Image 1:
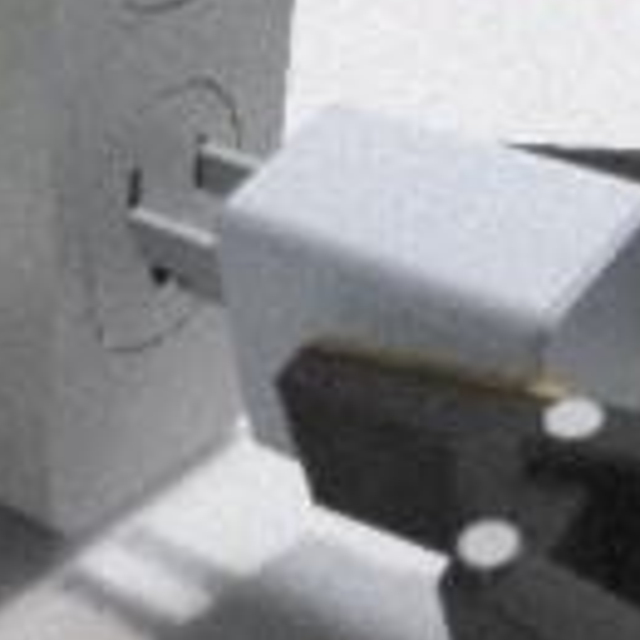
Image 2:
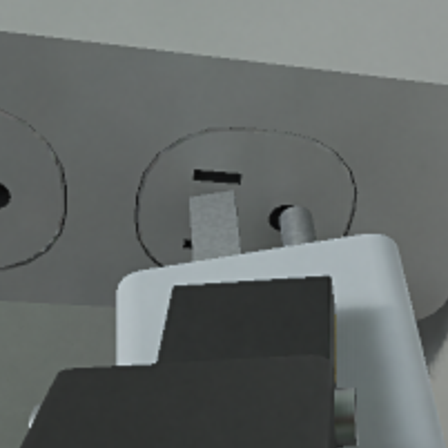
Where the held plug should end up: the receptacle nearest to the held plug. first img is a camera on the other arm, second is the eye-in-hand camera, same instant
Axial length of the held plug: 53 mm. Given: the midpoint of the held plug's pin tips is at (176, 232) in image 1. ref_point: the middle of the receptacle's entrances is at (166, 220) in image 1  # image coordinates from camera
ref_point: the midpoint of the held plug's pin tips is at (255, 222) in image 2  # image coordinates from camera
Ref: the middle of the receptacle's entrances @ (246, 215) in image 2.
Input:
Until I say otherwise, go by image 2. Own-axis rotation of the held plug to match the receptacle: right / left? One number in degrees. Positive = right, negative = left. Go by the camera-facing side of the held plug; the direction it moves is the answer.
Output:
+19
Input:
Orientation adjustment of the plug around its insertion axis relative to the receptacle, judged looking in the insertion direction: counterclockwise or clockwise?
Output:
clockwise
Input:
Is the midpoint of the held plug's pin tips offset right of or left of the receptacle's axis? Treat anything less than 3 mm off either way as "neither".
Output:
neither
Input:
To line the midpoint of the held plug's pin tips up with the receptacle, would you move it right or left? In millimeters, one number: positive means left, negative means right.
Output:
+1.1
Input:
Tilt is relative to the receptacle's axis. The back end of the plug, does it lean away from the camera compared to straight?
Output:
Yes
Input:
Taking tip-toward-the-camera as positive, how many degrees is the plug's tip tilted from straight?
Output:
3 degrees
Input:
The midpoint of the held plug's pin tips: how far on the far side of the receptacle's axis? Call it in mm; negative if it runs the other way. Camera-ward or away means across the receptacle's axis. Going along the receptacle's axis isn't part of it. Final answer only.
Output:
+0.3
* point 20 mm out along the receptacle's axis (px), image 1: (312, 269)
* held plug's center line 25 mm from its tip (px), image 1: (357, 301)
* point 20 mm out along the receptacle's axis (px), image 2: (259, 315)
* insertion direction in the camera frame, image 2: [-0.12, -0.79, 0.60]
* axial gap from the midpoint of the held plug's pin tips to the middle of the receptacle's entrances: 1.6 mm
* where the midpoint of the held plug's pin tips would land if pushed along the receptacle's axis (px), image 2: (254, 215)
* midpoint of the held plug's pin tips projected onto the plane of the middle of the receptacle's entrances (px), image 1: (165, 229)
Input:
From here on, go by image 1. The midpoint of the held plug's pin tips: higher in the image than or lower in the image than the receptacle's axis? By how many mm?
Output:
1.0 mm lower
